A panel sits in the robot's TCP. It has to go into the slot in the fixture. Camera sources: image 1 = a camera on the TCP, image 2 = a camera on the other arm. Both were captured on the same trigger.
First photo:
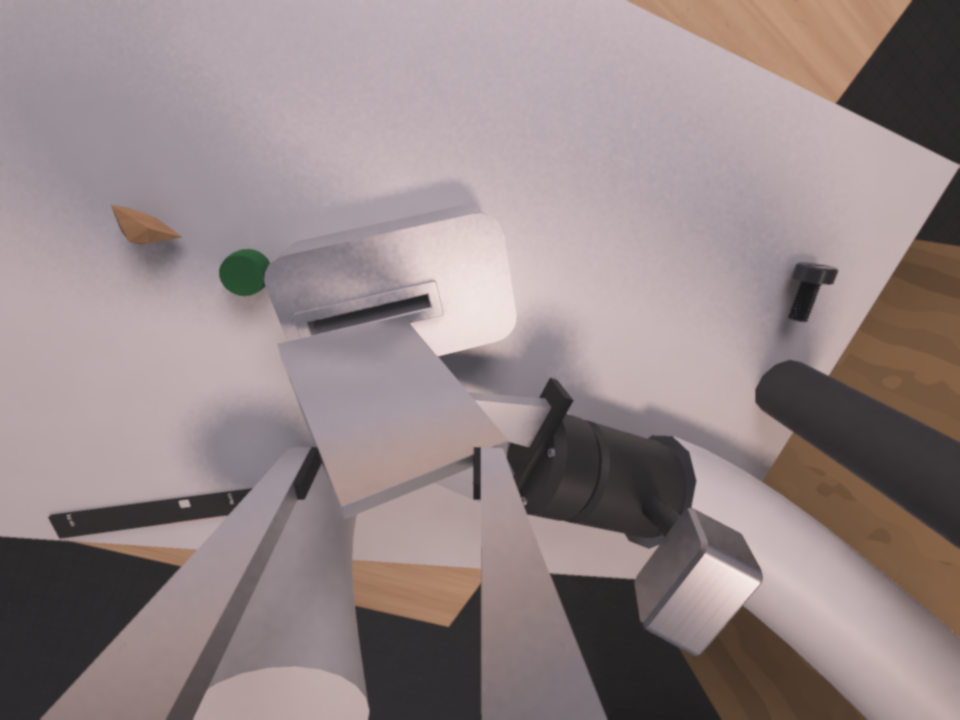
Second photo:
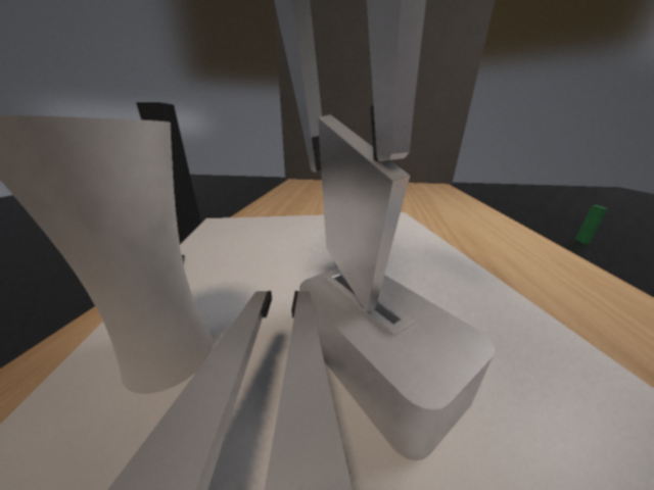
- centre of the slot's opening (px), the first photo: [370, 315]
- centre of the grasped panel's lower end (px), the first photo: [344, 334]
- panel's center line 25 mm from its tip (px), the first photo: [363, 364]
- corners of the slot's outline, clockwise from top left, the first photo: [306, 322], [427, 294], [431, 307], [311, 336]
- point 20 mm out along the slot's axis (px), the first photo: [368, 329]
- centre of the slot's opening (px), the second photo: [362, 295]
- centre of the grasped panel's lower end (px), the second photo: [348, 275]
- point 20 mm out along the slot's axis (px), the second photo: [365, 268]
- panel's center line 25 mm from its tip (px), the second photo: [349, 250]
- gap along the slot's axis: 10 mm
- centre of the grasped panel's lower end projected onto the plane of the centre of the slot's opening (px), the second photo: [347, 287]
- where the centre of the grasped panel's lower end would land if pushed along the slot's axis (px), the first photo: [346, 326]
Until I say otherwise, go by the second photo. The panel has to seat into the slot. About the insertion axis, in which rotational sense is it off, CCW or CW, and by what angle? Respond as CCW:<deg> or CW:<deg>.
CW:10
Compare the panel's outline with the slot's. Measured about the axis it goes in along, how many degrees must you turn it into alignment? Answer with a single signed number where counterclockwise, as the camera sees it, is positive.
+10 degrees
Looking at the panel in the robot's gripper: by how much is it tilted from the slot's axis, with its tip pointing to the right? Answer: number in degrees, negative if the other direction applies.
-1
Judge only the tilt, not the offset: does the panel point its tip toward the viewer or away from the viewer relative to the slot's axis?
away
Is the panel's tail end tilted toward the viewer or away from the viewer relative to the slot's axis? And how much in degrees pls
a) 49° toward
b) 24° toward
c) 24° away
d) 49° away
b
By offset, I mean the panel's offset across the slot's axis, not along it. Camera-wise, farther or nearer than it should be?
Farther
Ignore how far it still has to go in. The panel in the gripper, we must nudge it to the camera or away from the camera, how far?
To the camera, 7 mm.
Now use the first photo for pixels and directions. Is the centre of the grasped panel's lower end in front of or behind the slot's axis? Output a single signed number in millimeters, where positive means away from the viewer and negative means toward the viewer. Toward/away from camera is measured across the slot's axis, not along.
+8
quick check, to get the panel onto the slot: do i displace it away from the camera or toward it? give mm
toward the camera, 8 mm
